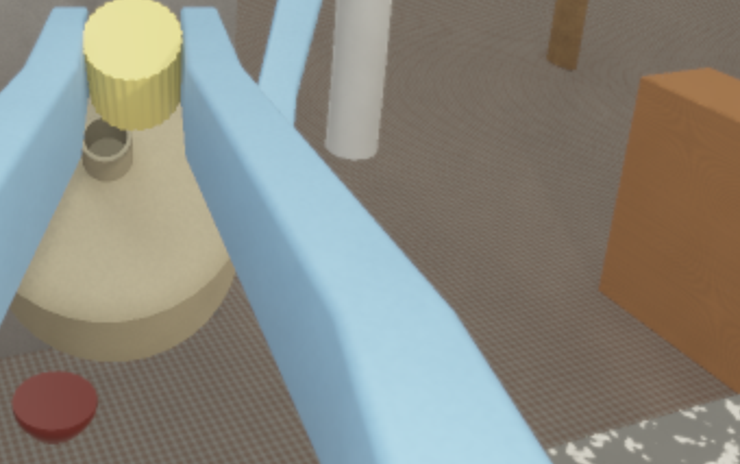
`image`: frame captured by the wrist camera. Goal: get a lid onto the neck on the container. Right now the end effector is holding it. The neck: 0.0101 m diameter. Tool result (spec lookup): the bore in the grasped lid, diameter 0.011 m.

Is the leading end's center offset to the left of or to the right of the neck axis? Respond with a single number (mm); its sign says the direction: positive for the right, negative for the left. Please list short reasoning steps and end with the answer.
Leading end at (135,90), neck at (105,136)
Gap along the axis ≈ 18.4 mm
Pushed straight on, it lands at (137,136)
Its miss has a component of 31.9 px to the right
Scale that way ≈ 5.24 px/mm
Offset = 31.9 / 5.24 = 6.1 mm
Answer: 6.1
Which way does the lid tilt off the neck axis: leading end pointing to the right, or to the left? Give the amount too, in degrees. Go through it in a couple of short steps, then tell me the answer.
Leading end at (135,90)
10 mm back along its center line: (133,59)
If it were straight, that would be at (134,61)
The difference has a component of 1.1 px to the left
At about 6.01 px/mm, that's 1.1 / 6.01 = 0.2 mm
Its tail end leans asin(0.2 / 10) = 1° that way, so its leading end points to the right
Answer: right, 1 degree
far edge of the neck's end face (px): (104,113)
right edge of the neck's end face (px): (132,134)
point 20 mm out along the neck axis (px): (100,86)
